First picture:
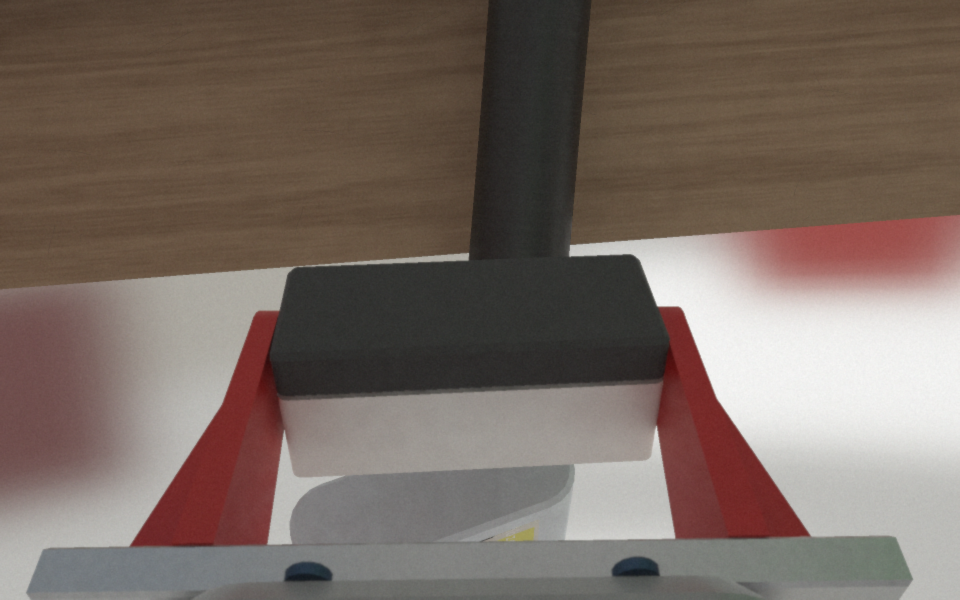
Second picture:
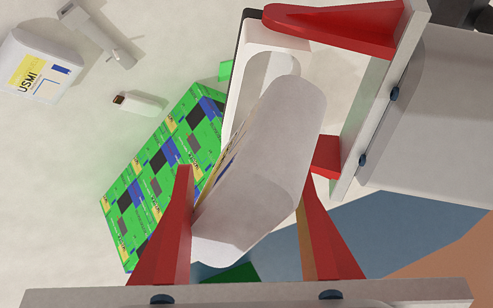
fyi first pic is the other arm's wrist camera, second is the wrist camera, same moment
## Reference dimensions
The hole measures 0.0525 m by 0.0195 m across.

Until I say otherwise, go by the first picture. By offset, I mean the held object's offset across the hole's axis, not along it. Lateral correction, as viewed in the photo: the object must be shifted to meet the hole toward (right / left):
Right
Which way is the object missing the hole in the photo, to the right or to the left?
It's missing it to the left.
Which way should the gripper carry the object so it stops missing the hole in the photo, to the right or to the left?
It should carry it to the right.
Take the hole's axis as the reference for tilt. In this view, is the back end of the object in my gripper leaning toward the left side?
No
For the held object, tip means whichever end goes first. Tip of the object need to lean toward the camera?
No
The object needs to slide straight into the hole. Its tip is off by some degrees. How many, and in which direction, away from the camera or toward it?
19 degrees, toward the camera.
